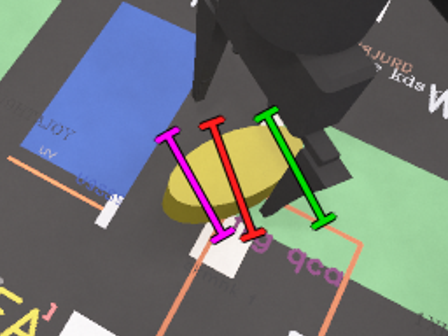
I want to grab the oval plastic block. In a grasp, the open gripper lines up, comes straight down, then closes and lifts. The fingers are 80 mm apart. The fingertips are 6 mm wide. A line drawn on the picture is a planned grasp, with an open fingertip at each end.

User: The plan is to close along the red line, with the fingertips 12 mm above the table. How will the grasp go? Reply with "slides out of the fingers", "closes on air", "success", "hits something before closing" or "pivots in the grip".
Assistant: success
